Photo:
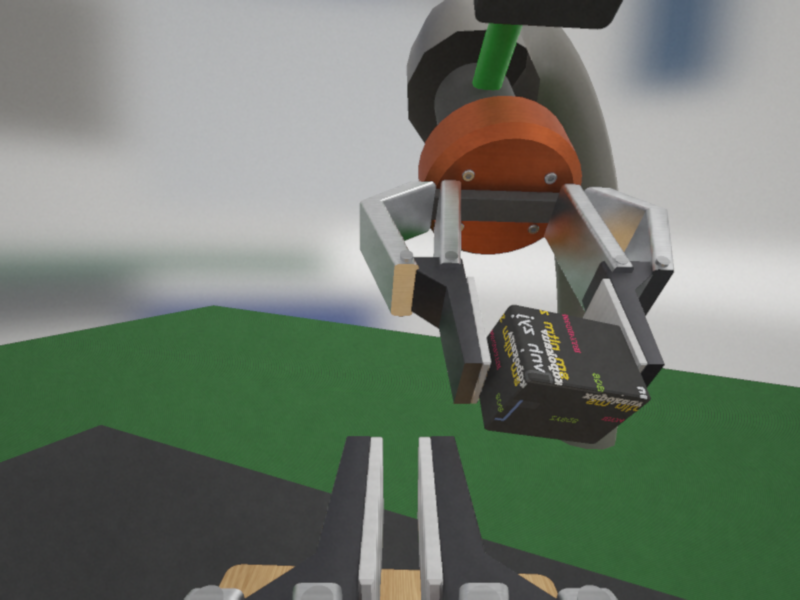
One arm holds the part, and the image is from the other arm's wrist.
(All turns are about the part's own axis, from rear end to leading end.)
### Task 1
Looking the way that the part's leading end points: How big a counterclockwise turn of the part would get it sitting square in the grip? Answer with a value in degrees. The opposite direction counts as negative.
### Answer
-14
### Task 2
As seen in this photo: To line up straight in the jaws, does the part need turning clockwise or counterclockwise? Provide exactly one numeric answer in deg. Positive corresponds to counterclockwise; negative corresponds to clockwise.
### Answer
14
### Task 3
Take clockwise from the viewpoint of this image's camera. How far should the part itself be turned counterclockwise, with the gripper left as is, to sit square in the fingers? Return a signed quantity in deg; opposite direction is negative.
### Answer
14
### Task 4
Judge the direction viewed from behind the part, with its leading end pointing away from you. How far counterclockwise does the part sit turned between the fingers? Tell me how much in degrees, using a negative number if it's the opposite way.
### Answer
14
